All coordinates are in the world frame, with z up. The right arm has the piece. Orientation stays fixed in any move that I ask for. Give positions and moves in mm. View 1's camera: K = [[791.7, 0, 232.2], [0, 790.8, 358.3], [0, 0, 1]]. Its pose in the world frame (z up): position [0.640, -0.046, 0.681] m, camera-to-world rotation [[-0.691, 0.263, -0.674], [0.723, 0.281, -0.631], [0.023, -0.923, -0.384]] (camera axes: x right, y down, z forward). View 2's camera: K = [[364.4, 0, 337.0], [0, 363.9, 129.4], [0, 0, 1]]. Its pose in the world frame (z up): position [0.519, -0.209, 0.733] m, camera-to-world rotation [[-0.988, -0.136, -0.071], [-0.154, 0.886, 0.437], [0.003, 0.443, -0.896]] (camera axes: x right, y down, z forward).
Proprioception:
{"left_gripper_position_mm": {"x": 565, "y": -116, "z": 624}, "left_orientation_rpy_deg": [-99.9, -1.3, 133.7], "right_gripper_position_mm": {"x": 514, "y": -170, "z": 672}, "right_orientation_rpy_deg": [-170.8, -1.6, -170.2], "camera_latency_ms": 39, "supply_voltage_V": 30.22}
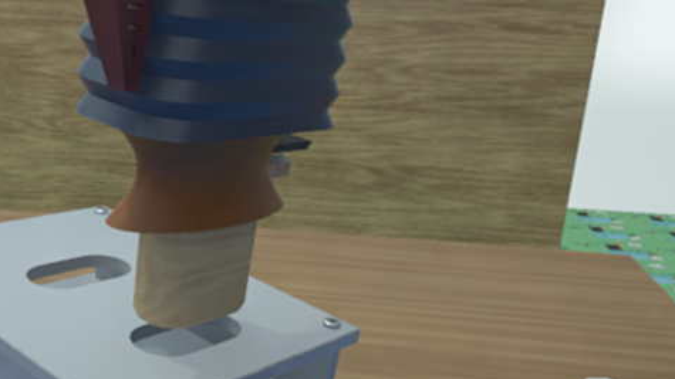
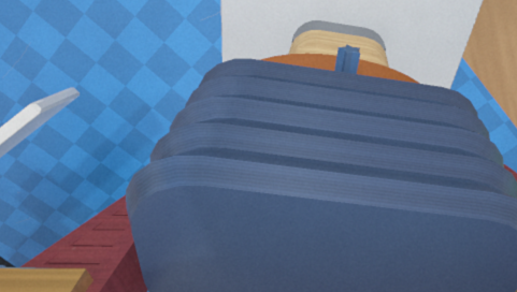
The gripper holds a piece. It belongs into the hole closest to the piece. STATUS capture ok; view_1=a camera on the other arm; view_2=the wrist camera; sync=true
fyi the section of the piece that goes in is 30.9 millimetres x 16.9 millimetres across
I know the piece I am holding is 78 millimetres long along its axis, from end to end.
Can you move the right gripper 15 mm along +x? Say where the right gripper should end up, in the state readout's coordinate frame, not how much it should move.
{"x": 529, "y": -170, "z": 672}

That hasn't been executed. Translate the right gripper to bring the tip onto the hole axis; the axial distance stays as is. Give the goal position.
{"x": 514, "y": -170, "z": 672}
